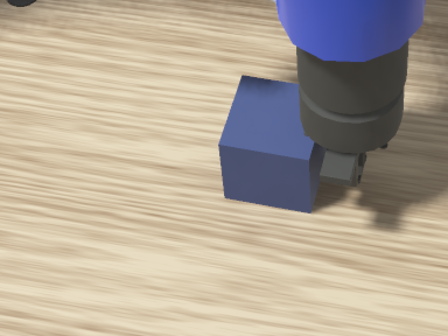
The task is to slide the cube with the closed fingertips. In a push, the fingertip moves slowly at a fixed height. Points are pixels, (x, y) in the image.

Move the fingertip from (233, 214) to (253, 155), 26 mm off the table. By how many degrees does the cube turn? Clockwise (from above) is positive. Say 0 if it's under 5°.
23
